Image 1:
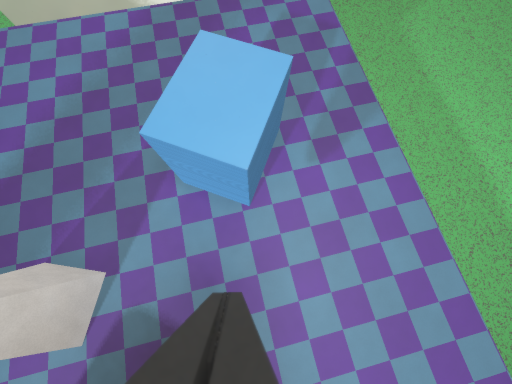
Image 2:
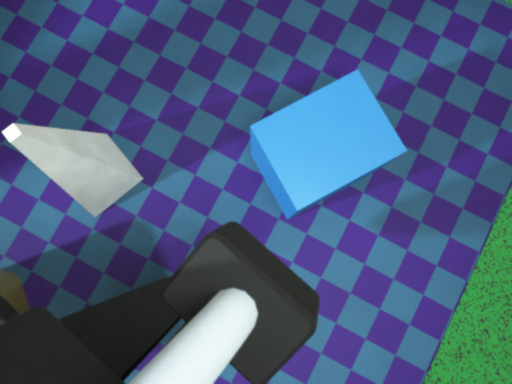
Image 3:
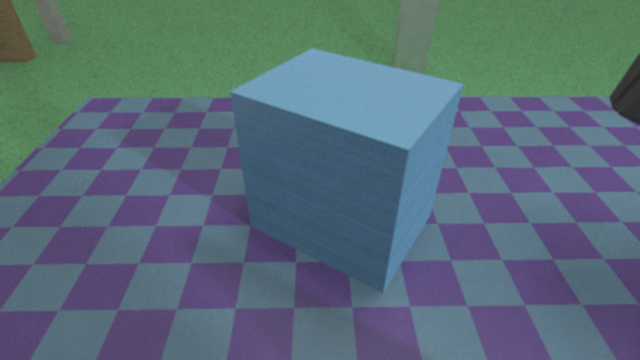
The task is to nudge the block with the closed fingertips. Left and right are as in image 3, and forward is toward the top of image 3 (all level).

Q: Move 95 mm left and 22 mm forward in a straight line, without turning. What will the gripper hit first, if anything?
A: The block
